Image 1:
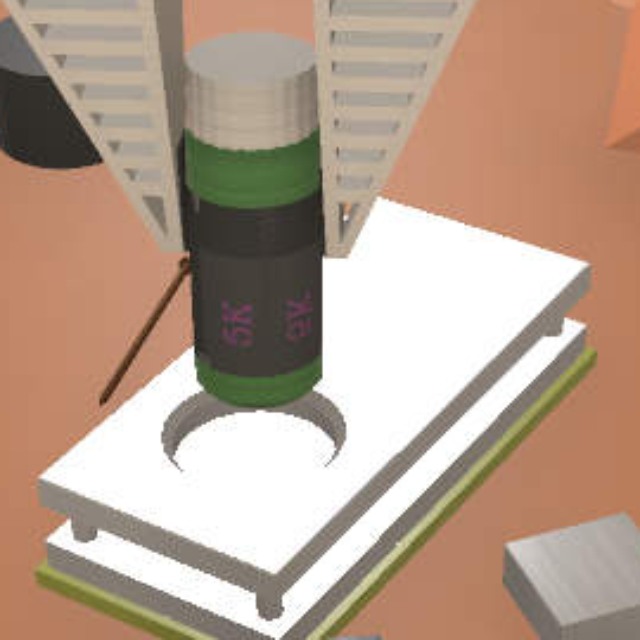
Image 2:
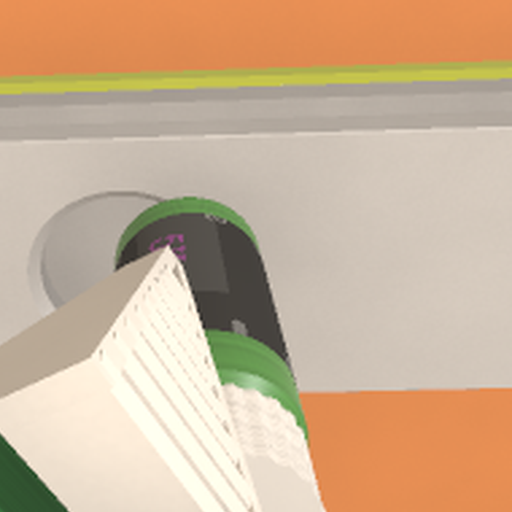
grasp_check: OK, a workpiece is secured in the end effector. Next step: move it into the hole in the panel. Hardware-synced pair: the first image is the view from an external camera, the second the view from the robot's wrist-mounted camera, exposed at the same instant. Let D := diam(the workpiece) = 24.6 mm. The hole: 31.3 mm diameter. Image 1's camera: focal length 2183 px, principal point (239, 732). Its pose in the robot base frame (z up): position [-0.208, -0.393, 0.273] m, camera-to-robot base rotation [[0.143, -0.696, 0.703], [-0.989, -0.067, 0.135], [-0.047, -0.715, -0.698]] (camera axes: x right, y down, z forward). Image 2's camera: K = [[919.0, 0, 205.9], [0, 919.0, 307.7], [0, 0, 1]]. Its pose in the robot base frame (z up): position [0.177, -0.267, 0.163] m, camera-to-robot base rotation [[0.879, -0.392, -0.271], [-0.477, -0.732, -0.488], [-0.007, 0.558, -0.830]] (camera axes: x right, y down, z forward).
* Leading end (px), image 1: (259, 380)
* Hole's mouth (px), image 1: (253, 432)
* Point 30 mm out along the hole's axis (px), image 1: (246, 297)
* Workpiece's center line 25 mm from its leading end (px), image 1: (256, 262)
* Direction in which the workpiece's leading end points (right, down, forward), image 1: [0.03, 0.78, 0.63]
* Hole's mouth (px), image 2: (127, 280)
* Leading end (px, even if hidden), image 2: (187, 258)
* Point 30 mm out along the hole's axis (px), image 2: (111, 386)
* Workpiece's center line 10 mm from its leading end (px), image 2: (190, 287)
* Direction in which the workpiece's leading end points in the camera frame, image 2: [-0.08, -0.52, 0.85]
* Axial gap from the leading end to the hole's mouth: 2.9 mm
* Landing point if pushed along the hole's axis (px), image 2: (187, 249)
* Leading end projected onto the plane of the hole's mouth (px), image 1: (260, 393)
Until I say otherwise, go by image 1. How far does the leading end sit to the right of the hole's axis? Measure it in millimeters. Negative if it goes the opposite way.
+1.6
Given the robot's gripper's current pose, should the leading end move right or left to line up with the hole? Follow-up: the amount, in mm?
Left, 1.6 mm
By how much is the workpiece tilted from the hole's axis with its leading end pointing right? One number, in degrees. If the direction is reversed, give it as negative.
-1
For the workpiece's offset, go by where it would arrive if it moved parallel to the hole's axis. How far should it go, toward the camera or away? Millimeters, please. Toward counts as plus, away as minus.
+12.4 mm
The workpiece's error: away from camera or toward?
Away from the camera.
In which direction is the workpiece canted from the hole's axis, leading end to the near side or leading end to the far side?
Near side
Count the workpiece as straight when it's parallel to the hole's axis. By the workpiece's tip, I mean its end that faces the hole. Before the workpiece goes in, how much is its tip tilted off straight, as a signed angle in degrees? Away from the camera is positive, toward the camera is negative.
-5°
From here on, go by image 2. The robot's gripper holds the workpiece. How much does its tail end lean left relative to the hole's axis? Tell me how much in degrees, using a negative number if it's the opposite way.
-5
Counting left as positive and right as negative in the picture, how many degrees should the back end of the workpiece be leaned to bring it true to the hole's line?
5°
